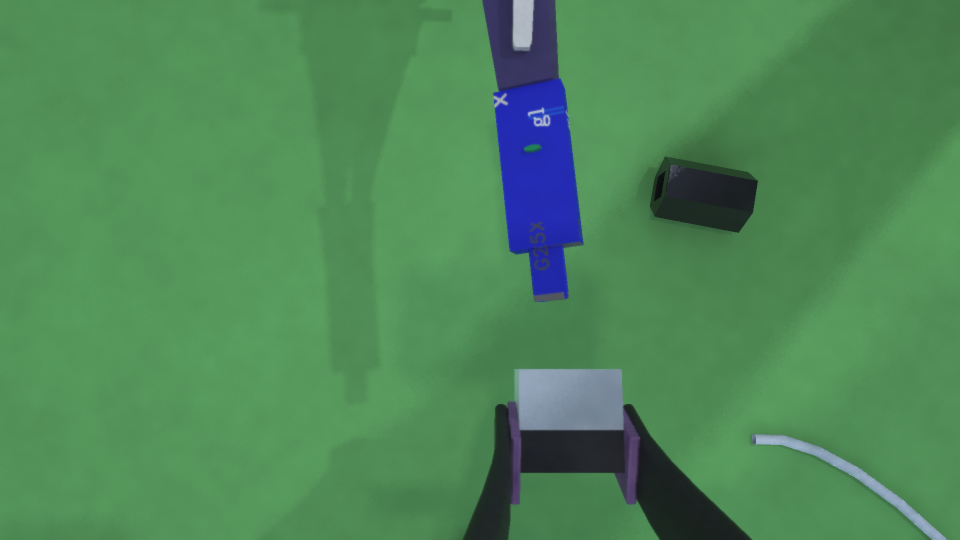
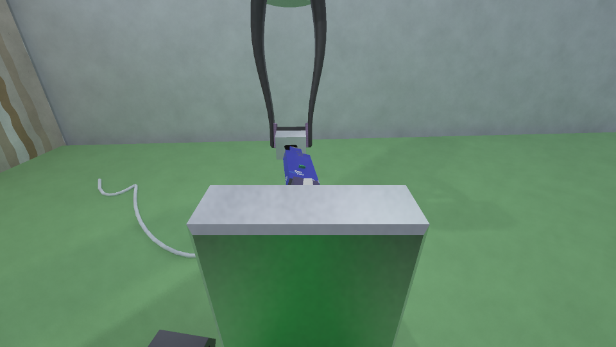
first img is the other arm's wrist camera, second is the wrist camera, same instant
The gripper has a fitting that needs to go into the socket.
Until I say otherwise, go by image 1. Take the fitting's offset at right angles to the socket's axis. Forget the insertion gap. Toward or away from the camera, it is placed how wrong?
Too much toward the camera
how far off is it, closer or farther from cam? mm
closer, 6.9 mm
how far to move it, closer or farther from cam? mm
farther, 6.9 mm
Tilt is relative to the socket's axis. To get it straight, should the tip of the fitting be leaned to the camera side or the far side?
Lean it 3° to the camera side.
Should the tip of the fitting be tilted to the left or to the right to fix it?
The tip should be tilted to the left.
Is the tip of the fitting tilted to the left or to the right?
The tip is tilted to the right.
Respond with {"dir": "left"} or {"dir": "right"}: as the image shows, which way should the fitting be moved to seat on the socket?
{"dir": "right"}
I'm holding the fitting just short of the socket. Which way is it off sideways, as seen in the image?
Left.
